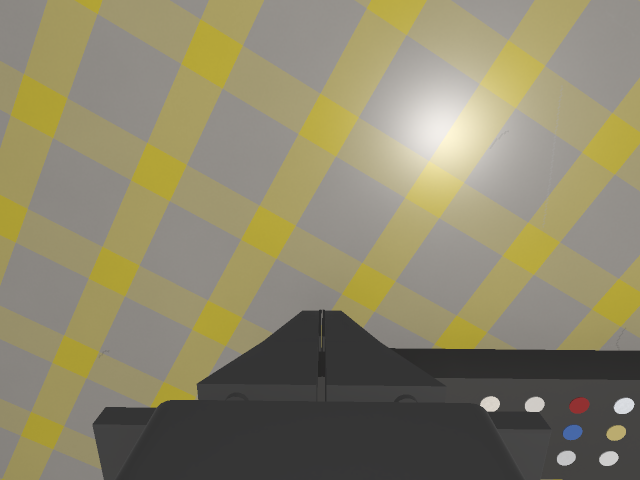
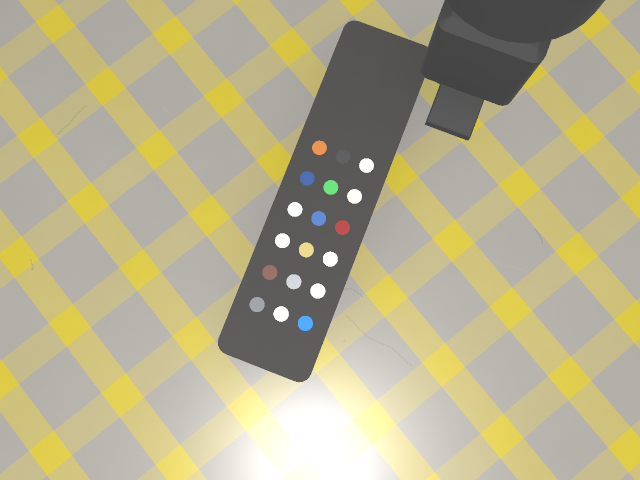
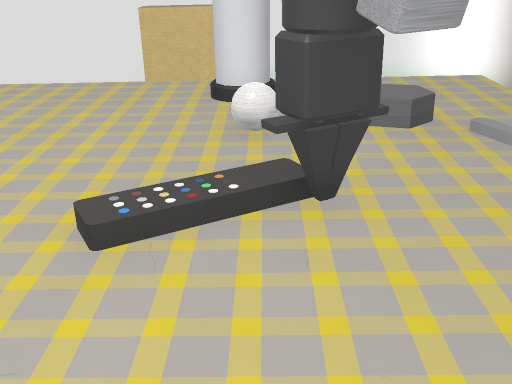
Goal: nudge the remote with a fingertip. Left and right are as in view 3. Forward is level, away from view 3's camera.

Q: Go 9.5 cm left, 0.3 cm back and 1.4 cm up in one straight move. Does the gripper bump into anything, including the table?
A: Yes.
